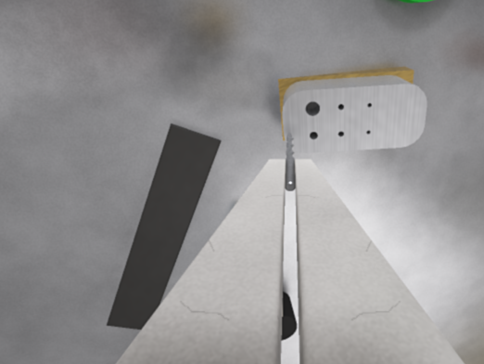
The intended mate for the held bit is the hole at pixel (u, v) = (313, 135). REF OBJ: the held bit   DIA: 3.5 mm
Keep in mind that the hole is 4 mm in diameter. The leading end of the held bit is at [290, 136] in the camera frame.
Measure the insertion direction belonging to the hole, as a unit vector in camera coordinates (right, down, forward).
[0.00, -0.41, 0.91]
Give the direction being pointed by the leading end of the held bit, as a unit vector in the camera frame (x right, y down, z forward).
[0.00, -0.40, 0.92]
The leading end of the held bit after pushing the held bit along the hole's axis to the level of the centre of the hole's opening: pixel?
[290, 135]
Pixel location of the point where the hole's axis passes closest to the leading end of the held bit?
[313, 136]
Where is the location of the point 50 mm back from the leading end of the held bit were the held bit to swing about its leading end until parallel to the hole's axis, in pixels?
[290, 185]
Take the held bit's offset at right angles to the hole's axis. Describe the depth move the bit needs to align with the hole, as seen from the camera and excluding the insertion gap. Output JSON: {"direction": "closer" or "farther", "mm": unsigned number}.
{"direction": "farther", "mm": 1.6}
